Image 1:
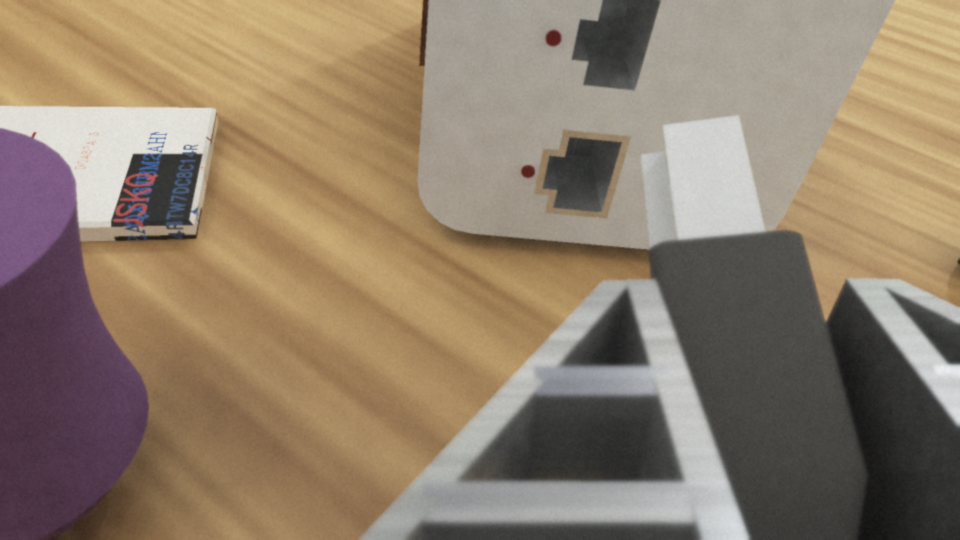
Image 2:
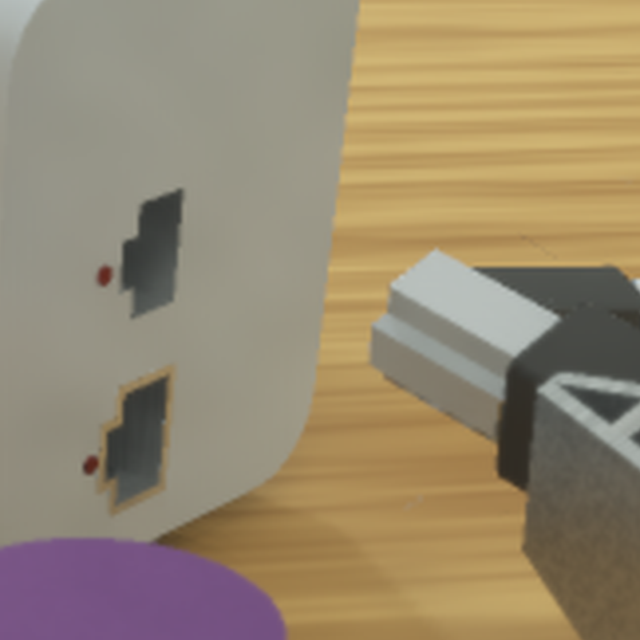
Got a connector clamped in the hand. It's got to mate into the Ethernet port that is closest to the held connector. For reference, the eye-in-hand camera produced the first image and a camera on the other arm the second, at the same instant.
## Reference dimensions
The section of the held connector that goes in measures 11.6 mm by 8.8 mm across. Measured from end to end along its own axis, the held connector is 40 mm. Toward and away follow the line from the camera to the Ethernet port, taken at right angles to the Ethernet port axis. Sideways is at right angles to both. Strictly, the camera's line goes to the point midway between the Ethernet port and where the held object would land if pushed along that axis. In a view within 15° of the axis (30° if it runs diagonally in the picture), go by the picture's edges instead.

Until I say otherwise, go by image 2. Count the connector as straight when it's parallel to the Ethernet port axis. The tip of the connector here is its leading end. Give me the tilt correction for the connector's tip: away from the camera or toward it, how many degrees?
Away from the camera, 1.6°
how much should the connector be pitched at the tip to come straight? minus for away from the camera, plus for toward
-1.6°
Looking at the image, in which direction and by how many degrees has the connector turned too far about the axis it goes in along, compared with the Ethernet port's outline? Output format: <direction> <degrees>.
counterclockwise 19.7
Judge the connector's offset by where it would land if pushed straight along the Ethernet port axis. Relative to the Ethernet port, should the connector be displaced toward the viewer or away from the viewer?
Toward the viewer
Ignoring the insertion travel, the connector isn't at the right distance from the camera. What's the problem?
It's too far from the camera.
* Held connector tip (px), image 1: x=700, y=164
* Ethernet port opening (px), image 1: x=620, y=44
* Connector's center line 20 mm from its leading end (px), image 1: x=729, y=338
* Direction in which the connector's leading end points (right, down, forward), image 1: [0.08, -0.79, 0.61]
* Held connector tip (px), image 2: x=407, y=313
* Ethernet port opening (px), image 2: x=157, y=253
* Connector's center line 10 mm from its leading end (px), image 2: x=493, y=362
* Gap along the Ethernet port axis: 26 mm
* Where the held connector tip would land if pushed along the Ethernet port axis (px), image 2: x=183, y=241
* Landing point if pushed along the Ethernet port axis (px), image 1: x=653, y=46
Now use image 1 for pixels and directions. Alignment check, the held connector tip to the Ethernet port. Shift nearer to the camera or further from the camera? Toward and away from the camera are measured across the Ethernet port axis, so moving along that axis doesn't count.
Nearer
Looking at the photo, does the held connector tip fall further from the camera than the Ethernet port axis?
Yes
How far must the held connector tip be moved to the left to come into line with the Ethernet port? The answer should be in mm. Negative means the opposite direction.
4
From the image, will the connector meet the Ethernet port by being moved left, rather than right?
Yes
